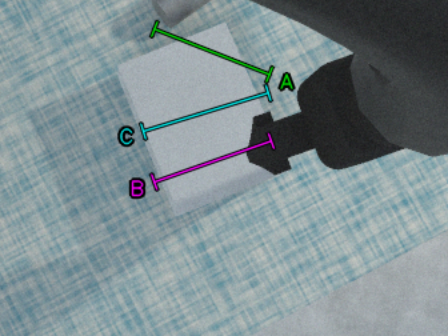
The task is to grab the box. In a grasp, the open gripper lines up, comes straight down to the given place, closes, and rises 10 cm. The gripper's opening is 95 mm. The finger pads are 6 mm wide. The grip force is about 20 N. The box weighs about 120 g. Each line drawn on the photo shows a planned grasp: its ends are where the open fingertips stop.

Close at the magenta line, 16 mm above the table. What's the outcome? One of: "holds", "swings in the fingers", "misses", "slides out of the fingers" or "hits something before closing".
holds
